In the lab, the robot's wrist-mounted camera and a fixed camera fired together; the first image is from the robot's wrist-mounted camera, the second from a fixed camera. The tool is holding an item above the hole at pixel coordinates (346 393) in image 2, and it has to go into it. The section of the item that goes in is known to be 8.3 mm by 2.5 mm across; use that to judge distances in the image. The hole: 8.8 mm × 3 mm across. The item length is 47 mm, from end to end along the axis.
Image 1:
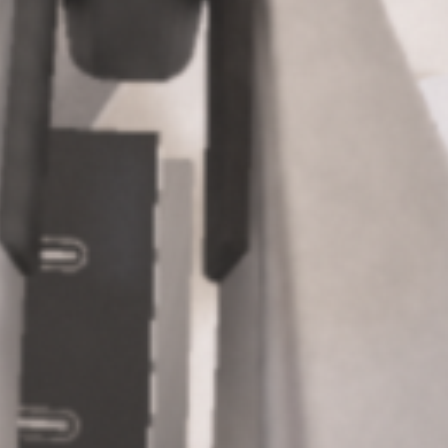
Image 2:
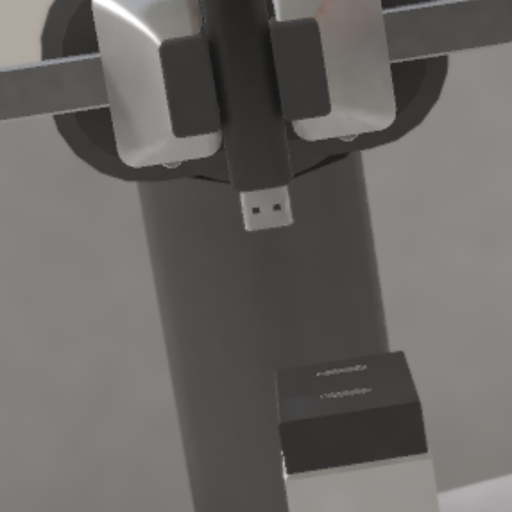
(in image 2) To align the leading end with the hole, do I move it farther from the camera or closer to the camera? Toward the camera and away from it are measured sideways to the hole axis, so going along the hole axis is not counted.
farther

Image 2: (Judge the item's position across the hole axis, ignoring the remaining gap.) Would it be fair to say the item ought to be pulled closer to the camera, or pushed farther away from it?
pushed

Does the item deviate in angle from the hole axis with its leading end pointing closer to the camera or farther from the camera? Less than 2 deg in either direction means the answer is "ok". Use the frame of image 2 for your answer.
ok

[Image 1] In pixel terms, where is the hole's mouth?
(46, 253)

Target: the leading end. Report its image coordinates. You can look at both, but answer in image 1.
(130, 70)

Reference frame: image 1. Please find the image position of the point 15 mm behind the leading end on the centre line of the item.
(132, 7)

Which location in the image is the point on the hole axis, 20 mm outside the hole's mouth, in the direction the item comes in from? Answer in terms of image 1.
(34, 224)

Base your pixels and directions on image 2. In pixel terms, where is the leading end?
(269, 226)

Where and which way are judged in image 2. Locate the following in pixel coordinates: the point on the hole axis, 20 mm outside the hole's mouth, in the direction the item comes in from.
(329, 286)

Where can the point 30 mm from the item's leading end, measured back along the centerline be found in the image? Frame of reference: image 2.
(241, 52)

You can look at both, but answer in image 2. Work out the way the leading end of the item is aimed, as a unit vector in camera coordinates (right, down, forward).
[0.14, 0.94, 0.31]

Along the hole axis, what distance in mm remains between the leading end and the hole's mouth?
34.1 mm

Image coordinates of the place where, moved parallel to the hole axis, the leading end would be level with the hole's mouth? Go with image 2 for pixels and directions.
(299, 415)

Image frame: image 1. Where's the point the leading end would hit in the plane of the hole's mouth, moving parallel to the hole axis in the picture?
(126, 159)

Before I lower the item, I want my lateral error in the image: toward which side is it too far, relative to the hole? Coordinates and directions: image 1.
The right.

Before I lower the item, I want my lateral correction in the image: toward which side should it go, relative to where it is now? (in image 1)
The left.
